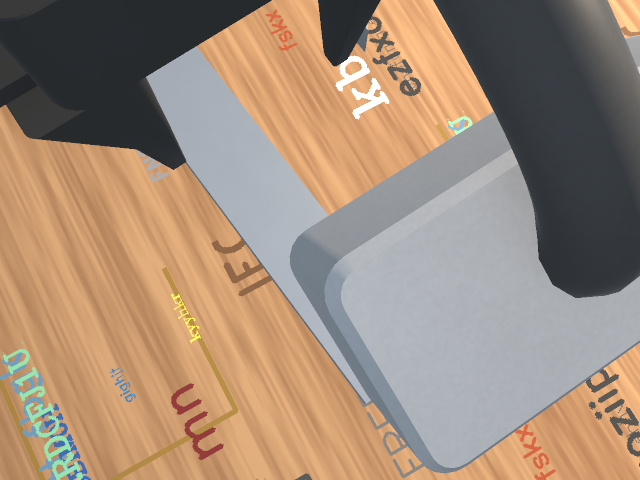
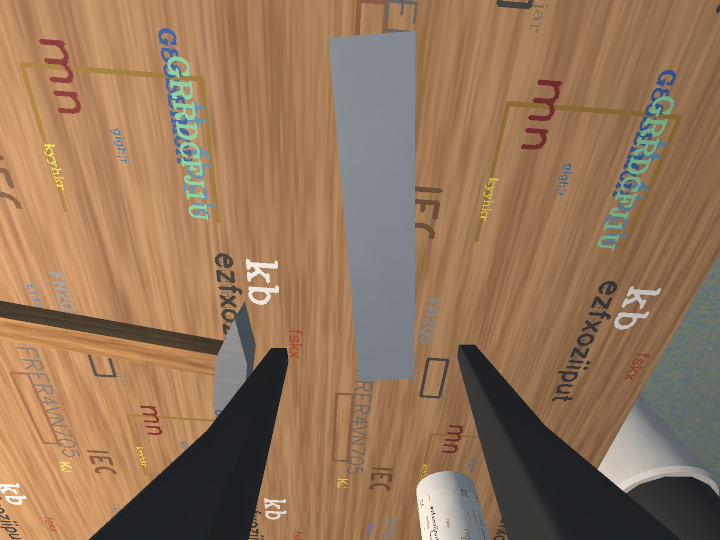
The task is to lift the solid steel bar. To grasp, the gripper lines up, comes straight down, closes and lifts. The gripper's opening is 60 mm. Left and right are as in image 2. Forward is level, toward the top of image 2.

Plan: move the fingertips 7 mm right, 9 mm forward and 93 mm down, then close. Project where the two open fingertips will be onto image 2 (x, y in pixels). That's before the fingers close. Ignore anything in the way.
(330, 235) and (435, 232)

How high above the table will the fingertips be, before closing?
7 mm

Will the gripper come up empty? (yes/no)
no
